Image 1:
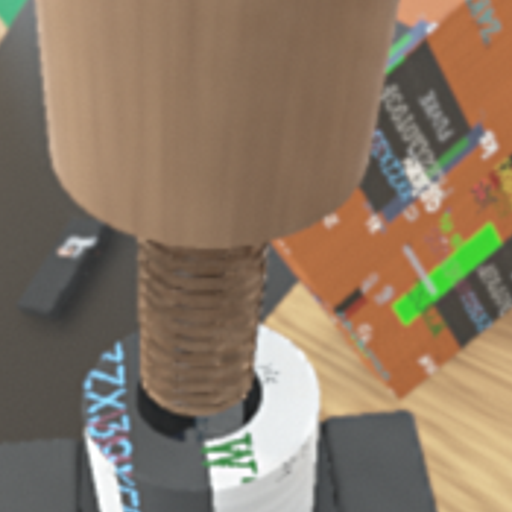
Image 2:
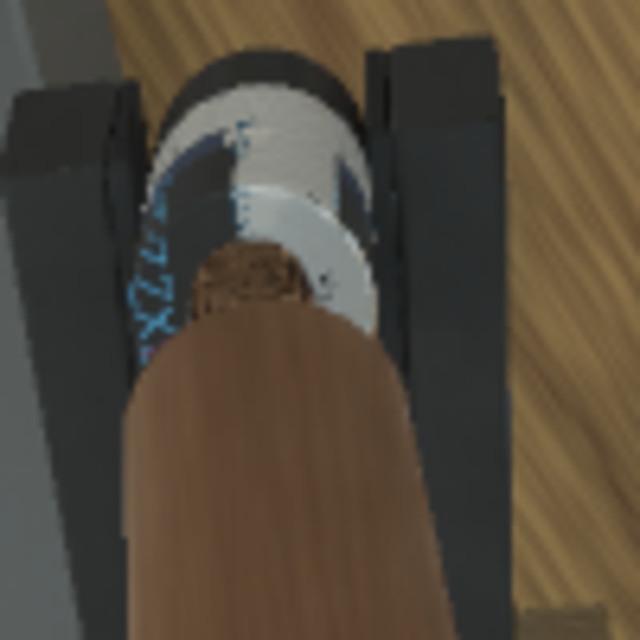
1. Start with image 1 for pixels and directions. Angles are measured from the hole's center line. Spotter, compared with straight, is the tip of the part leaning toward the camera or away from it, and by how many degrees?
Away from the camera, 3°

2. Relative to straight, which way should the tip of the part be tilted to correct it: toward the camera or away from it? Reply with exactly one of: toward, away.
toward

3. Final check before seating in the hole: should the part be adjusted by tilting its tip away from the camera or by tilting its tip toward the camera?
It should be adjusted by tilting its tip 3° toward the camera.

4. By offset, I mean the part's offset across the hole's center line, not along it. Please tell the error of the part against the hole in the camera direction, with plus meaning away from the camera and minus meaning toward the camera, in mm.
+2 mm

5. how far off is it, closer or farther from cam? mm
farther, 2 mm

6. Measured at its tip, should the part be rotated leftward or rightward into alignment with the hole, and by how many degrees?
Rightward, 4°
